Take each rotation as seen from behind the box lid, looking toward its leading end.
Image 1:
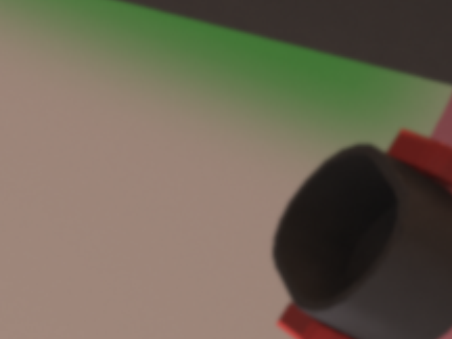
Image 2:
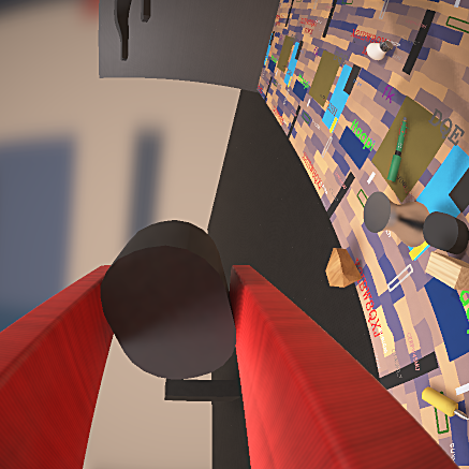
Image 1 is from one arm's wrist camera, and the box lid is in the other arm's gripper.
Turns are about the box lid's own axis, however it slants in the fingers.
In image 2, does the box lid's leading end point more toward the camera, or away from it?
Away
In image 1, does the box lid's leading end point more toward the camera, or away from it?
Toward
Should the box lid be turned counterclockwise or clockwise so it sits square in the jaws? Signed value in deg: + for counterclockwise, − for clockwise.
-16.3
